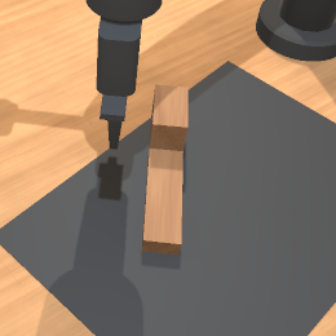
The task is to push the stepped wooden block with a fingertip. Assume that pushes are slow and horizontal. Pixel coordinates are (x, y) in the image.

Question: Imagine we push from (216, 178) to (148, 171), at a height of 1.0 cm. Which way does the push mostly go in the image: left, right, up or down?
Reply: left

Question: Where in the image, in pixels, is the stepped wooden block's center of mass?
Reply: (166, 152)

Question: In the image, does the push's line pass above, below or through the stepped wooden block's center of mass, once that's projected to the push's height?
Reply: Below it

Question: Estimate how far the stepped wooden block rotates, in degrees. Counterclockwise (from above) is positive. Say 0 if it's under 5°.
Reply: -28
